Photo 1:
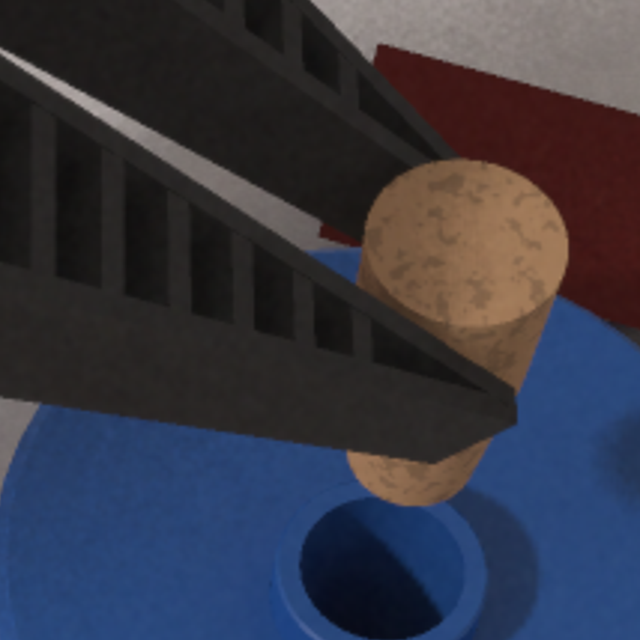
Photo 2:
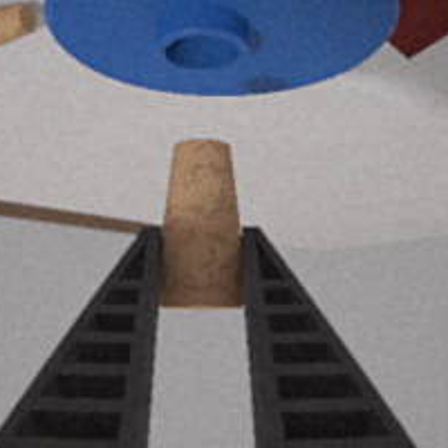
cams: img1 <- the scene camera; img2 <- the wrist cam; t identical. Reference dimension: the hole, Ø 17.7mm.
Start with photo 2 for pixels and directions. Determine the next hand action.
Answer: It's lined up and straight, so guide it straight in.
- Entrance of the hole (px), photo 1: (382, 568)
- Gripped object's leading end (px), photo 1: (411, 450)
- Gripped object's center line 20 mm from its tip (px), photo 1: (440, 339)
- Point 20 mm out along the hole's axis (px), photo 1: (407, 472)
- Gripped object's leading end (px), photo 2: (201, 147)
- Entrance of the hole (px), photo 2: (201, 53)
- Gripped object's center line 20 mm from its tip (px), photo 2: (201, 235)
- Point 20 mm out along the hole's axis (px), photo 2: (201, 131)
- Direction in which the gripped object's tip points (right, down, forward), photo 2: [0.00, -0.99, 0.11]
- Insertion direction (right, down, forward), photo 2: [0.00, -0.99, 0.11]
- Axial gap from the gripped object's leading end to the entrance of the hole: 23.9 mm
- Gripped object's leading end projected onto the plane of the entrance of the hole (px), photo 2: (202, 53)
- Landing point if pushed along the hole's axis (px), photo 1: (380, 567)
